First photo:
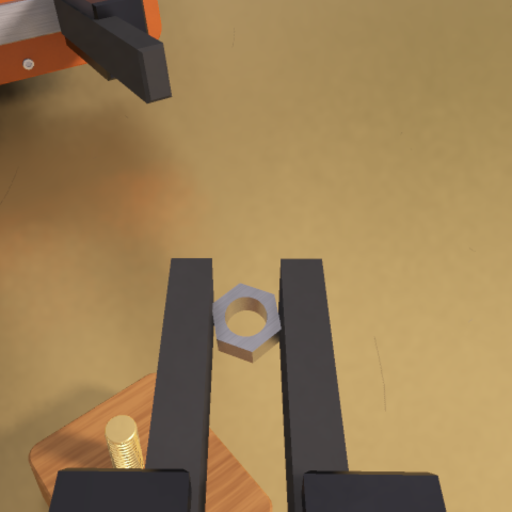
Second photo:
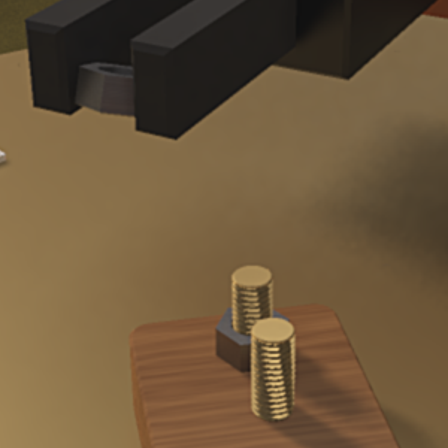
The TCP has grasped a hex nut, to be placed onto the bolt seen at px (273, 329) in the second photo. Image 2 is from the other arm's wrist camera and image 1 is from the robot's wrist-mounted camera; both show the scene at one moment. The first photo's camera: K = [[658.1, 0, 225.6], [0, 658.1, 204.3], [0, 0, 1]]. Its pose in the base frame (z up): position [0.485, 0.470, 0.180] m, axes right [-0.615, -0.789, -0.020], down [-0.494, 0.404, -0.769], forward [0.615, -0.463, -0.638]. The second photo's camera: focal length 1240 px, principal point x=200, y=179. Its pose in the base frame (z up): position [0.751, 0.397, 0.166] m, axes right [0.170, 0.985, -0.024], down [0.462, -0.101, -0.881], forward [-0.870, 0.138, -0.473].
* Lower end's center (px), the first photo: x=246, y=329
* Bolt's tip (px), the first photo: x=120, y=428
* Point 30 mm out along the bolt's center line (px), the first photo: x=103, y=351
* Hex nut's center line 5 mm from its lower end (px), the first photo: x=246, y=319
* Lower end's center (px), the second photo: x=116, y=109
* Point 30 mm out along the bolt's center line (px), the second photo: x=273, y=182
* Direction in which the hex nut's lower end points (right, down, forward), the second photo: [-0.15, 0.96, 0.22]
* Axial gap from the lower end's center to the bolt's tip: 37 mm
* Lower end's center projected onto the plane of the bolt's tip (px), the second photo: x=127, y=286
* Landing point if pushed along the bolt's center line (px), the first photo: x=246, y=428
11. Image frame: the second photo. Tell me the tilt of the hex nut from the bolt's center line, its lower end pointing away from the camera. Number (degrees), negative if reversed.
-15
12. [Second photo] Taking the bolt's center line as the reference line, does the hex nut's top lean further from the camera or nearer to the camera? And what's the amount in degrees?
15° further
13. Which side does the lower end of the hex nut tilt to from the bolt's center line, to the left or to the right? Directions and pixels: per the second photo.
Left
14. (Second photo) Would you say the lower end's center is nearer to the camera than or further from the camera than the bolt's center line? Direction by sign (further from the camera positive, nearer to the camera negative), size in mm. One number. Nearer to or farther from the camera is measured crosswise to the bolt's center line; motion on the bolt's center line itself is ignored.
+15
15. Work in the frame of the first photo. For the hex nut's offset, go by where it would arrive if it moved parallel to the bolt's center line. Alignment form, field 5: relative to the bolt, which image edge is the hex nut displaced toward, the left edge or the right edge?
Right edge
